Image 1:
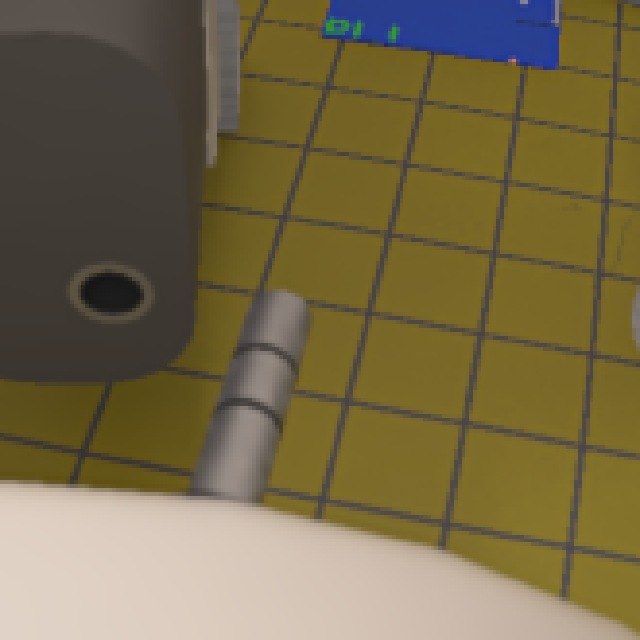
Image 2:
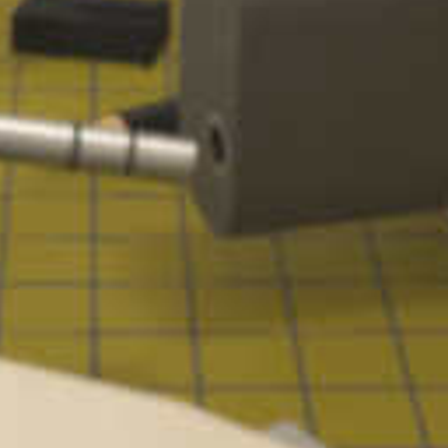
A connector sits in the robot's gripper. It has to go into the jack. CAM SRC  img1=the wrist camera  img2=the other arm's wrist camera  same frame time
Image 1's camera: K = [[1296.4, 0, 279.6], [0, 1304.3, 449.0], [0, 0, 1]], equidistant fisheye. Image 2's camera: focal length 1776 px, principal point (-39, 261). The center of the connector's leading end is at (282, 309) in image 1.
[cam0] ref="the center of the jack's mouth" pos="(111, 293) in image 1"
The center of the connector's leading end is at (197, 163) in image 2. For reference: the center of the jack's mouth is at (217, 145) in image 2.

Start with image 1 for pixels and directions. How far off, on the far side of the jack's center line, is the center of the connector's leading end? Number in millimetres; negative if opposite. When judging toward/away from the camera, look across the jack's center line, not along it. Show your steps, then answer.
Image 1: tip at (282, 309), jack at (111, 293)
Image 2: tip at (197, 163), jack at (217, 145)
Let g be the gap along the axis, d the offset away from image 1's camera, and s the offset to the right in image 1
s ≈ 17.5 mm
In image 1 it looks -0.3 mm out along the axis: 0.75 g + 0.66 d - 0.06 s = -0.3
In image 2 it looks 2.1 mm across the axis (down is positive): 0.85 d + 0.53 s = 2.1
Solving: g = 8.4 mm, d = -8.4 mm
Answer: -8.4

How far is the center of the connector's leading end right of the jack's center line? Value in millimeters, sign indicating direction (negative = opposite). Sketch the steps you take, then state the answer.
Tip at (282, 309), jack at (111, 293)
Gap along the axis ≈ 8.4 mm
Pushed straight in, it lands at (282, 247)
Its miss has a component of 168.1 px right
Scale that way ≈ 9.6 px/mm
Offset = 168.1 / 9.6 = 17.5 mm
Answer: 17.5

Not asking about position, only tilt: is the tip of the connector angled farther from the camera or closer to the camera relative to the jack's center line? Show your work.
If it were straight, the connector would be seen about 49° from end-on
It's seen about 40° from end-on
Its tail end leans 49 - 40 = 9° closer to the camera, so its tip points farther from the camera
Answer: farther

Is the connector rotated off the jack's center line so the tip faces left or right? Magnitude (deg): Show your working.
Tip at (282, 309)
20 mm back along its center line: (238, 452)
If it were straight, that would be at (282, 481)
The difference has a component of 46.8 px left
At about 11.4 px/mm, that's 46.8 / 11.4 = 4.1 mm
Its tail end leans asin(4.1 / 20) = 12° that way, so its tip points right
Answer: 12° right
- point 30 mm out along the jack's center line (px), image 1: (86, 536)
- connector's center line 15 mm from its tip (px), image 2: (88, 149)
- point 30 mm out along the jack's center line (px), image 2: (17, 168)
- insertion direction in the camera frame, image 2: [0.99, -0.12, 0.12]
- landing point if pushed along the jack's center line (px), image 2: (256, 156)
